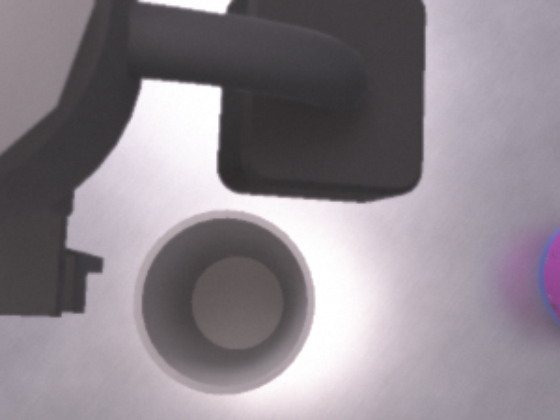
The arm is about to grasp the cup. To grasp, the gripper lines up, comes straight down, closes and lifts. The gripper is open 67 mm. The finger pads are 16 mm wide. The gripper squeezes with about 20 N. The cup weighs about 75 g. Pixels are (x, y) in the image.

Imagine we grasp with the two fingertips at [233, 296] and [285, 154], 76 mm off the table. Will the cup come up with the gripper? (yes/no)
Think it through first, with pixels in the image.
Way in: clear.
The fingers overlap it by 36 mm from their tips.
Width at the pads: 9 mm
Once gripped, the pads press on it about 5° from head-on.
Weight: about 75 g
Center of mass: [232, 302], 34 mm horizontally from the middle of where it's gripped
The pads can hold that.
Answer: yes
